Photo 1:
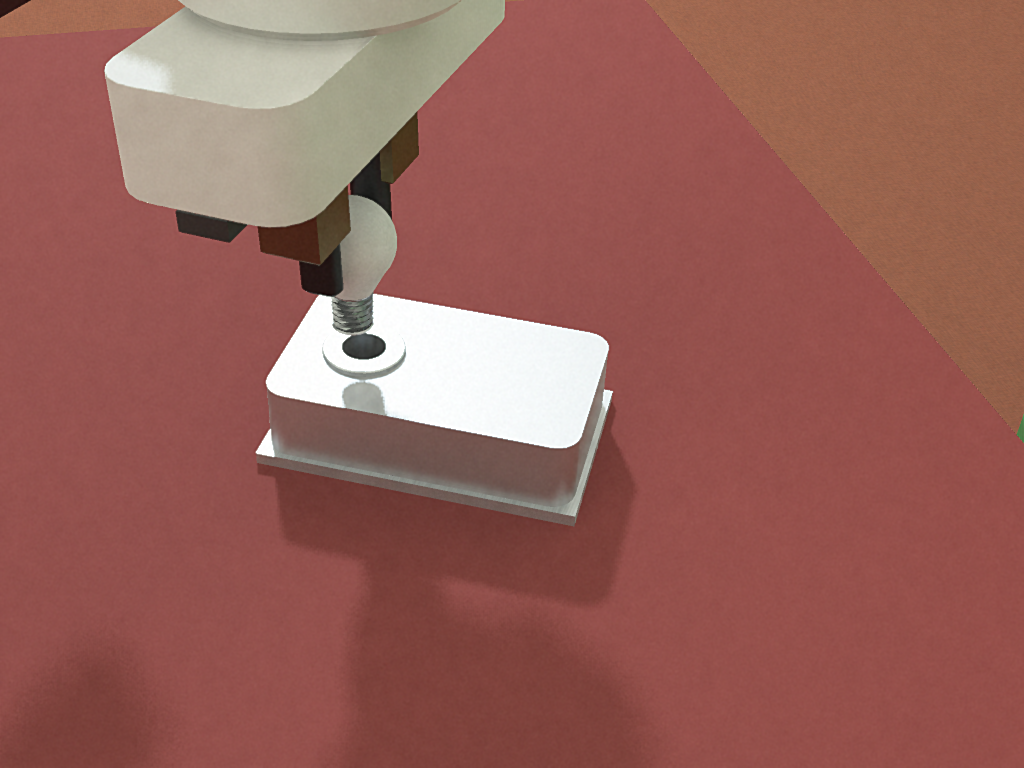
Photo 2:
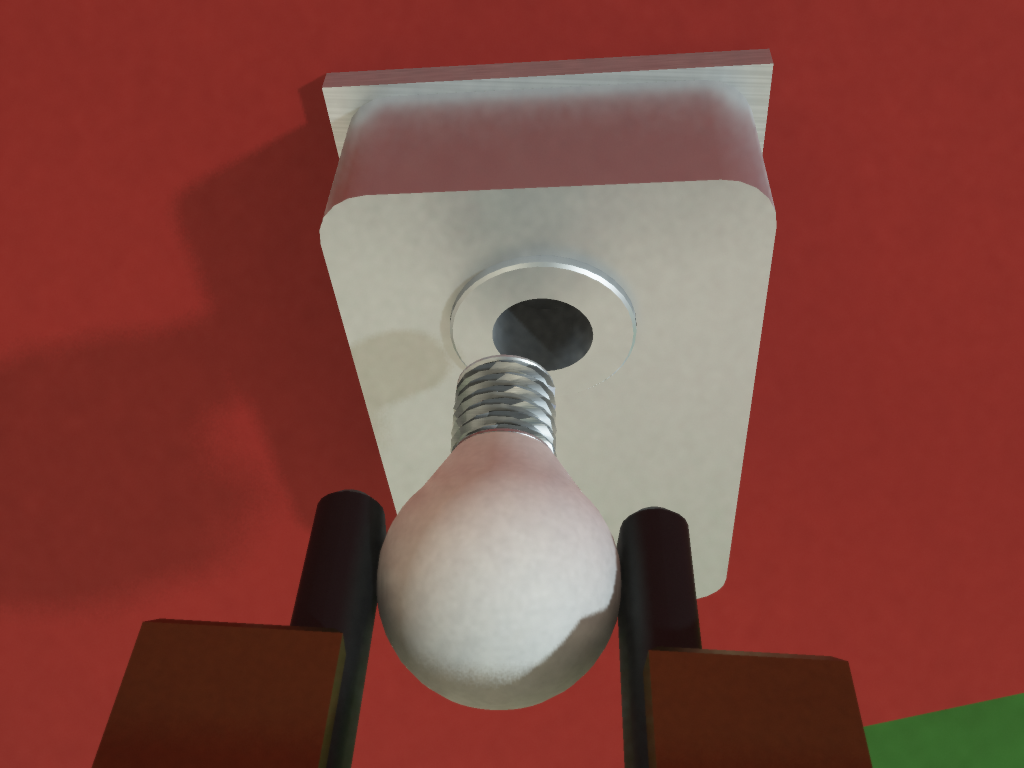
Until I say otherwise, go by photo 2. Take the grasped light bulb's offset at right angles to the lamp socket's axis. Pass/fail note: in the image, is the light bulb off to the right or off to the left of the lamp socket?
Off to the left
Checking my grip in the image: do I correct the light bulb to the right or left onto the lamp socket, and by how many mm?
Right, 4.3 mm
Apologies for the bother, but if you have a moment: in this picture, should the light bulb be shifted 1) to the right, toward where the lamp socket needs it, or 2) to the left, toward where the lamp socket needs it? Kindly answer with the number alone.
1
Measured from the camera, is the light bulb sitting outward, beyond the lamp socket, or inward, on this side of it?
Inward
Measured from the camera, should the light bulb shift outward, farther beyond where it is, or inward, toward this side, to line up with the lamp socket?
Outward
